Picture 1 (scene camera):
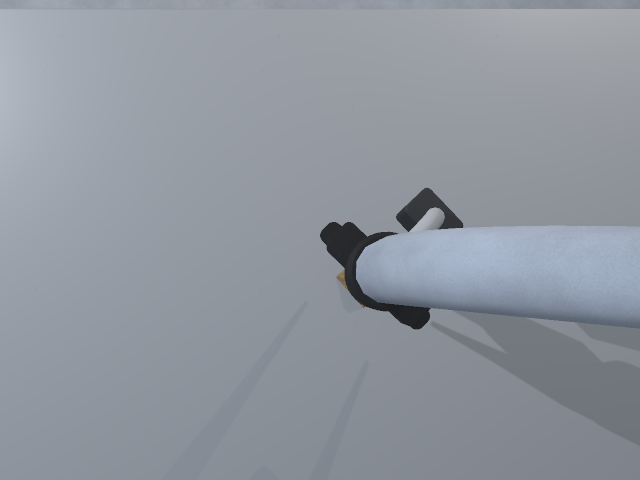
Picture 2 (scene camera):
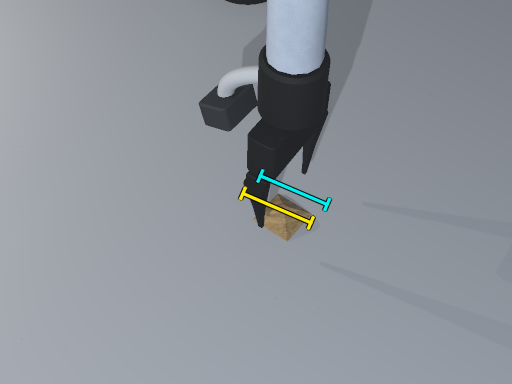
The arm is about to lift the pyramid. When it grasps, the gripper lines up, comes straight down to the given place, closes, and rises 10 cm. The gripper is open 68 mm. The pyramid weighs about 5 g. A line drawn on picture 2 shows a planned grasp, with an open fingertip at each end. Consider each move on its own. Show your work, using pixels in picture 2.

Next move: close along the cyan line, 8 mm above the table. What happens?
Open fingertips: (260, 175) and (327, 204)
Way in: clear.
Between the pads: nothing. They close 13 mm to the side of it.
Answer: The fingers miss it, and close on air.

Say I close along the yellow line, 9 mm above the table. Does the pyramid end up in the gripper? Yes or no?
Open fingertips: (242, 193) and (310, 222)
Way in: clear.
The fingers overlap it by 5 mm from their tips.
They meet a corner or a slope.
That's too steep for friction to hold.
Answer: No
